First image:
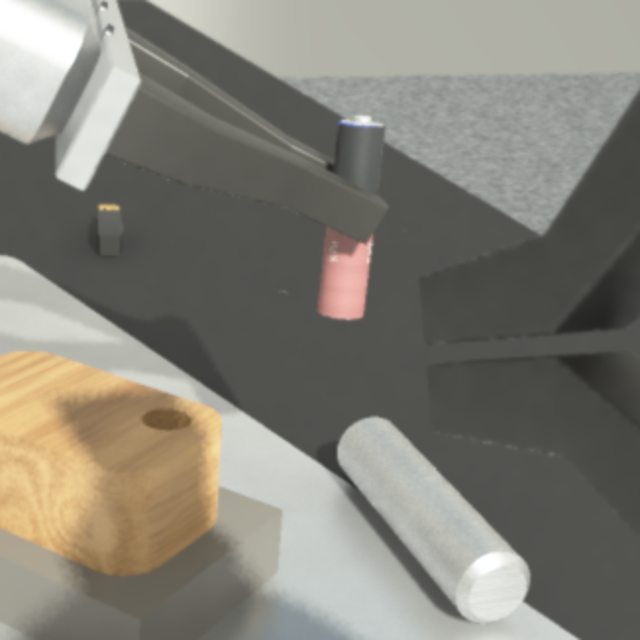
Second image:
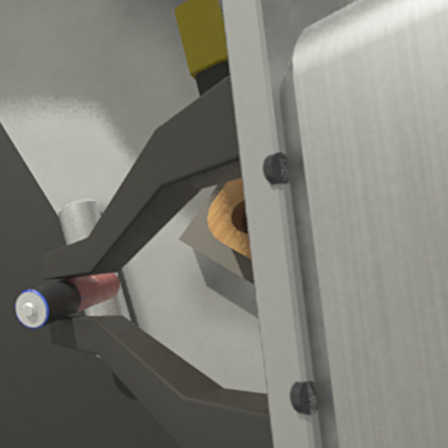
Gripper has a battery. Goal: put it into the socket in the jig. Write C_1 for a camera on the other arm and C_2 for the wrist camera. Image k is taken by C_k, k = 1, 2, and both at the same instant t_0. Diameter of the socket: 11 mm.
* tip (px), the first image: (340, 314)
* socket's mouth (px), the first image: (166, 418)
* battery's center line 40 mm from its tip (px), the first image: (360, 140)
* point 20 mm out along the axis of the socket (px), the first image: (169, 333)
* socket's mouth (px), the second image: (251, 216)
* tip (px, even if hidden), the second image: (104, 283)
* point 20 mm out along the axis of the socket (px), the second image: (239, 208)
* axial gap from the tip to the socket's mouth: 18 mm
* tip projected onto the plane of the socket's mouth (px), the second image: (124, 283)
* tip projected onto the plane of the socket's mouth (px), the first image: (333, 385)

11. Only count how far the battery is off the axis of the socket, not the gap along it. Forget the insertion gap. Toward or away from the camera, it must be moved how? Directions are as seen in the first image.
Toward the camera

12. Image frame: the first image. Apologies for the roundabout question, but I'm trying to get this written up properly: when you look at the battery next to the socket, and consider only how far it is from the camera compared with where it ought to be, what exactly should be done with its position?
Move it closer to the camera

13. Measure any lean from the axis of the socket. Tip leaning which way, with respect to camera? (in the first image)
Toward the camera.

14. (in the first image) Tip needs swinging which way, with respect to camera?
Away from the camera.

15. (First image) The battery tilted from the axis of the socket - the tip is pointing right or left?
left

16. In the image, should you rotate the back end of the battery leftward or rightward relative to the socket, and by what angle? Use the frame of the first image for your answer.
Leftward, 2°

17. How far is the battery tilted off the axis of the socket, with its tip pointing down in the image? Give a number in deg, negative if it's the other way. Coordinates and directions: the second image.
-8
